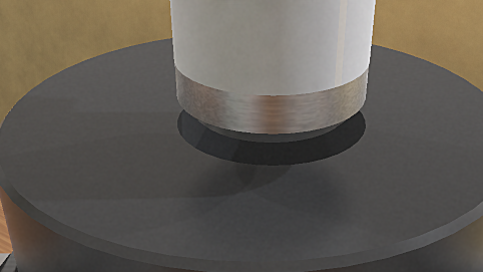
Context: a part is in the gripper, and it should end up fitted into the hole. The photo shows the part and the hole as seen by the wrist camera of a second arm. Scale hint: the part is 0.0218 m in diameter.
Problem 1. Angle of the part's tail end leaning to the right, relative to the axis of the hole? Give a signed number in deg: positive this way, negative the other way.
0

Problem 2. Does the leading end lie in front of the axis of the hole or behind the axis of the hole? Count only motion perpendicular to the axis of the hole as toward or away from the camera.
in front

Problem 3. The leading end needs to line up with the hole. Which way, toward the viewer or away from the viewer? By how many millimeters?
away, 8.4 mm

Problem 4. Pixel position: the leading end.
(270, 108)

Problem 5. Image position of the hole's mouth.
(271, 120)

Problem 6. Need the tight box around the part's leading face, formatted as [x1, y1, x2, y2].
[195, 79, 346, 142]

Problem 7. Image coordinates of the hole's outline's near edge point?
(270, 165)

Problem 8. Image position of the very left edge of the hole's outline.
(177, 119)

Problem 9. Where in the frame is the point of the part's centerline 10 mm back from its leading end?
(272, 22)

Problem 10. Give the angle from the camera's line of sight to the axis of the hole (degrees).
65°

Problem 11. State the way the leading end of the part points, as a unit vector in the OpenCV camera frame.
[0.00, 0.80, 0.60]

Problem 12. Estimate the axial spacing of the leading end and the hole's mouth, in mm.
5.4 mm

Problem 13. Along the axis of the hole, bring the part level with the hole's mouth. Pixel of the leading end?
(270, 149)

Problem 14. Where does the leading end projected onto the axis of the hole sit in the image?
(271, 80)
